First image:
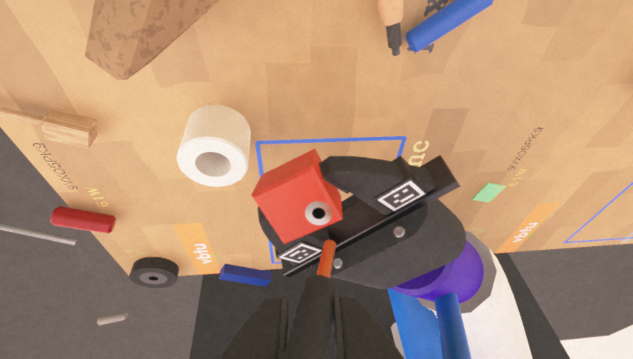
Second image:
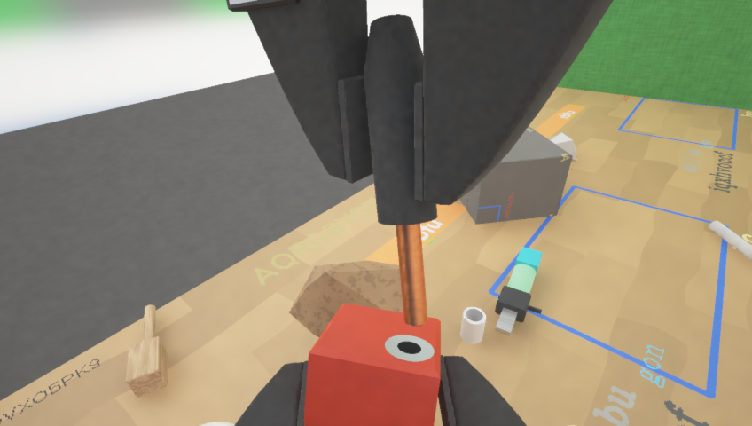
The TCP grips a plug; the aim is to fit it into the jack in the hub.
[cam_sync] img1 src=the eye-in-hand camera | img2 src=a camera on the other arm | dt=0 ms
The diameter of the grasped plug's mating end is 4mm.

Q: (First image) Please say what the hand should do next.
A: Swing the plug's rear end 8° right and 7° towards the camera, pivoting on its tip. Move the plug 4.4 mm left and 6.1 mm towards the camera. Then push it straight in.
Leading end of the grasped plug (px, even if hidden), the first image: (330, 243)
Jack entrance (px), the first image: (318, 213)
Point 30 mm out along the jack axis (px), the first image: (314, 271)
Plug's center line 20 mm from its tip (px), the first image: (319, 292)
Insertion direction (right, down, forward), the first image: [0.04, -0.40, 0.91]
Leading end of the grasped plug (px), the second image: (416, 323)
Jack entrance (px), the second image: (409, 347)
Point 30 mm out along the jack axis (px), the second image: (427, 193)
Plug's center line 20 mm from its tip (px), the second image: (406, 206)
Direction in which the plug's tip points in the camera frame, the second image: [0.10, 0.98, 0.17]
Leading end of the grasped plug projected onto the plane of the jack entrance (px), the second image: (410, 370)
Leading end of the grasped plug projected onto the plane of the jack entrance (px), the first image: (330, 228)

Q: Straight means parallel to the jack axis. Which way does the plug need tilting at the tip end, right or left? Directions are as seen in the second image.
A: Left

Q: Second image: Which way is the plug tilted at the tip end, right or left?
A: Right
